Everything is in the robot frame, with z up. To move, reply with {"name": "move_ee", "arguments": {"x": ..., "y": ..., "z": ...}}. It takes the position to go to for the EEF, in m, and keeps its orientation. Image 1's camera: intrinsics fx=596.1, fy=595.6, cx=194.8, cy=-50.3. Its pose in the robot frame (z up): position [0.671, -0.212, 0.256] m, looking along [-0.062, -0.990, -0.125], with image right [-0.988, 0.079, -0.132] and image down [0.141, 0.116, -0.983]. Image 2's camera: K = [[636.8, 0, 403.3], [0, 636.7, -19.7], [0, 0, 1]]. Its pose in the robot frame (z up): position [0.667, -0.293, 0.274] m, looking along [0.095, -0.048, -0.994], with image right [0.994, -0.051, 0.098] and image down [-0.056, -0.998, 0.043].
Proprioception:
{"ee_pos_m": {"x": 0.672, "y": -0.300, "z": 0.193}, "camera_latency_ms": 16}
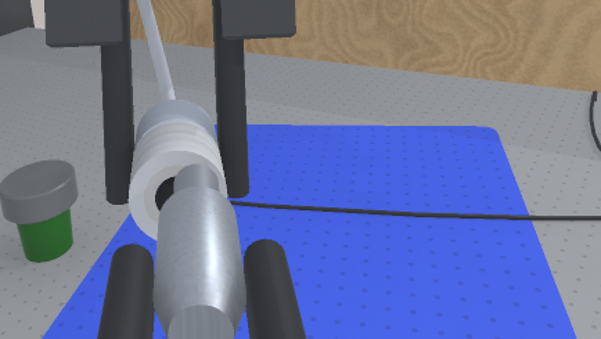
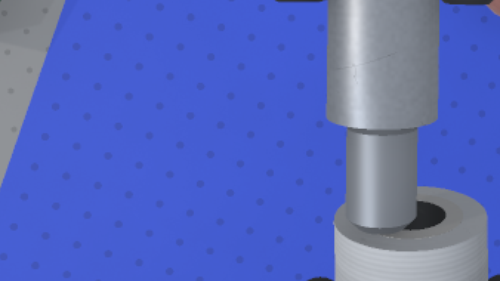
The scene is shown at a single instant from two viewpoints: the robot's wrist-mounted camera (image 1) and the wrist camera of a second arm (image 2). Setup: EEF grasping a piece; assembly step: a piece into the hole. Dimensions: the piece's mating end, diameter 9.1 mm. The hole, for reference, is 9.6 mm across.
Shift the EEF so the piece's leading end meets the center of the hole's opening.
{"name": "move_ee", "arguments": {"x": 0.676, "y": -0.300, "z": 0.190}}

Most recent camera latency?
16 ms
